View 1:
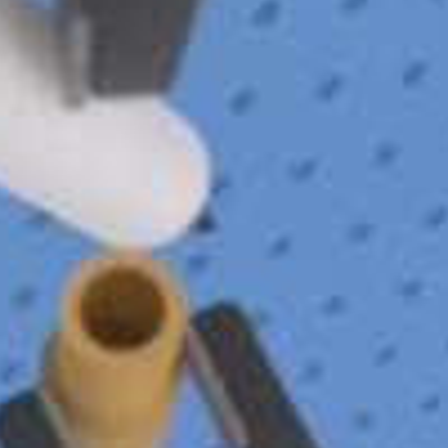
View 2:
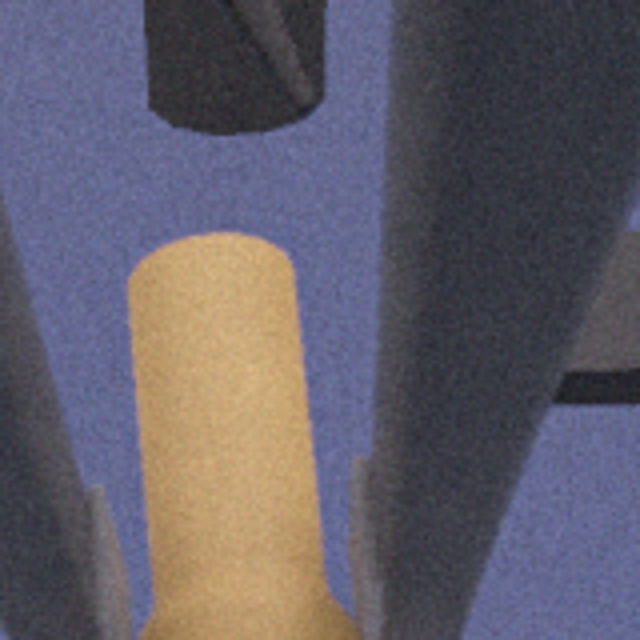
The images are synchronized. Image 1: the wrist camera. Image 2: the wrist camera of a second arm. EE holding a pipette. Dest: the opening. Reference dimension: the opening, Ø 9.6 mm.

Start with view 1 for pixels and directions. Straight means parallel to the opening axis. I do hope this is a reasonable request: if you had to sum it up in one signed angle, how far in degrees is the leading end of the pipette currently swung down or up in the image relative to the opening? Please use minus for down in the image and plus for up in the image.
+5°

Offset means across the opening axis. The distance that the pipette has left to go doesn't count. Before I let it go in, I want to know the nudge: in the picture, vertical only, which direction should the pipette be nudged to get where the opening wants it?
Down

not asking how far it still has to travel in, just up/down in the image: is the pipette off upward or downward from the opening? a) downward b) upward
b

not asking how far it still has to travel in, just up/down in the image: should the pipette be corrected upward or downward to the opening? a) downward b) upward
a

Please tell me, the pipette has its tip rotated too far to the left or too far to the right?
Too far to the right.

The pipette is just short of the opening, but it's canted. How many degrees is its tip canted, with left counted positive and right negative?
-18°

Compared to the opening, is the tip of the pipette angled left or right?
Right.

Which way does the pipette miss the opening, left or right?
right

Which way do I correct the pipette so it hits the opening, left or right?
left
